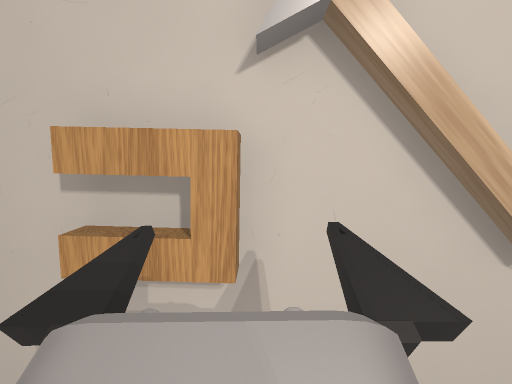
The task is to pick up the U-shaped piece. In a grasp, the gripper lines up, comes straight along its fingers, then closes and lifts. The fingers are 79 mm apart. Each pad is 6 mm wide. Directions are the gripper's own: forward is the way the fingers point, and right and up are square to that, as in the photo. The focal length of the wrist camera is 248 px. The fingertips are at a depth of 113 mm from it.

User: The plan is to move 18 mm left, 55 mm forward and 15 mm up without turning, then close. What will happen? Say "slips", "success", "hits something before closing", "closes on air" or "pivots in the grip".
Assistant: hits something before closing

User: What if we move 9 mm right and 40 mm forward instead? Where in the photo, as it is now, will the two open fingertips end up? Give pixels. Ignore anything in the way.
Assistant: (191, 180) and (327, 177)

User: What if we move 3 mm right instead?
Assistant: (159, 230) and (333, 226)
